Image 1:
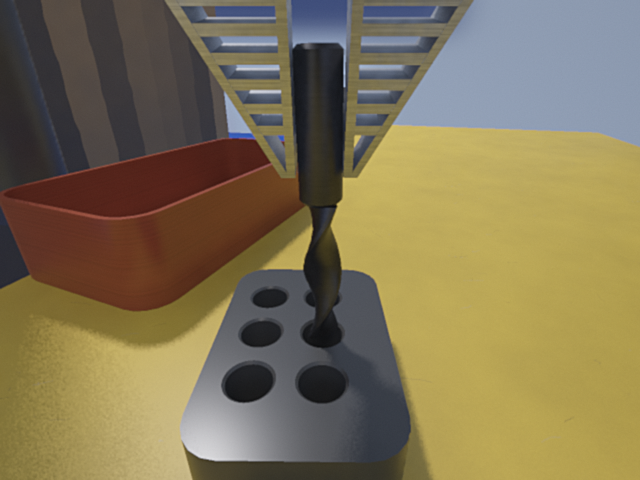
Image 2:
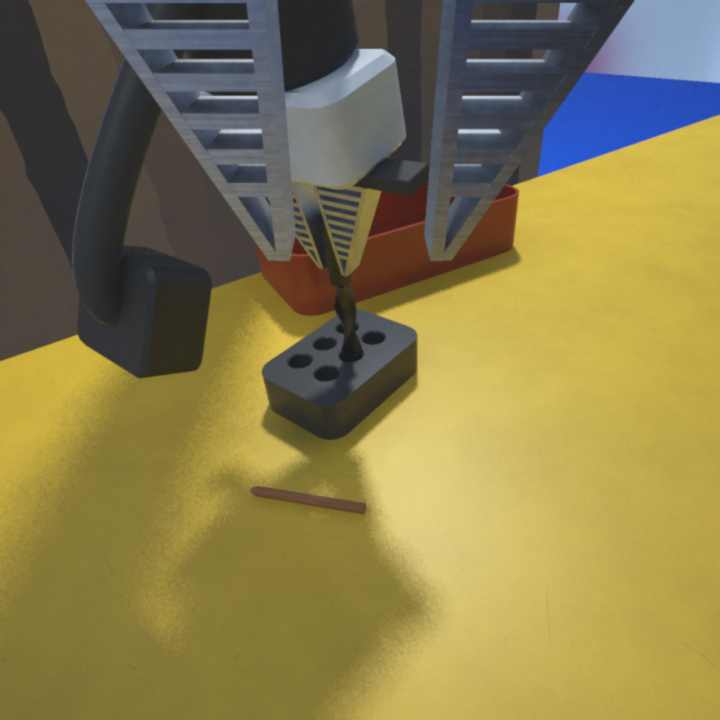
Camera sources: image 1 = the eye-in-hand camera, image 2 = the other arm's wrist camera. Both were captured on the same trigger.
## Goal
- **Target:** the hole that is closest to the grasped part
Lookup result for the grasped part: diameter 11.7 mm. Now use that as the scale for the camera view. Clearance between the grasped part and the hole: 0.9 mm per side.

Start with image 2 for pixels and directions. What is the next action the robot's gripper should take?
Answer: Tilt the grasped part's back end 2° right, pivoting on its lower end. Move the grasped part 0.7 mm left. Then slide it straight in.
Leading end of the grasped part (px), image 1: (323, 330)
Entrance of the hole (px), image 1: (322, 332)
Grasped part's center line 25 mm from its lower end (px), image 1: (322, 265)
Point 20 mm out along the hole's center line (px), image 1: (322, 280)
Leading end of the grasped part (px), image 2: (352, 353)
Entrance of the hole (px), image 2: (351, 354)
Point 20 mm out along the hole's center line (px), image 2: (347, 324)
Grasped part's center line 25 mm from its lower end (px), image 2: (346, 315)
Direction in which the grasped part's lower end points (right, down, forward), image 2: [0.11, 0.79, 0.60]
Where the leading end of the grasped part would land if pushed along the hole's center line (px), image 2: (352, 354)
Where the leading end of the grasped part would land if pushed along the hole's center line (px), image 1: (323, 331)
